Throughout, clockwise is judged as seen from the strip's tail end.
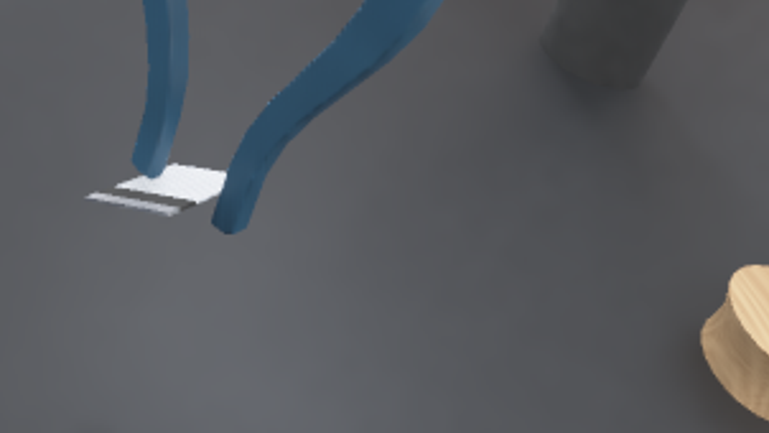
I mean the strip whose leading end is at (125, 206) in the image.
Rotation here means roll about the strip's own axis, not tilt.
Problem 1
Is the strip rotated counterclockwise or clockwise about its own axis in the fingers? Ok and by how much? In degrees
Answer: 25° clockwise
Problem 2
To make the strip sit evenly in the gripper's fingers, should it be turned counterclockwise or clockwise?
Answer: counterclockwise
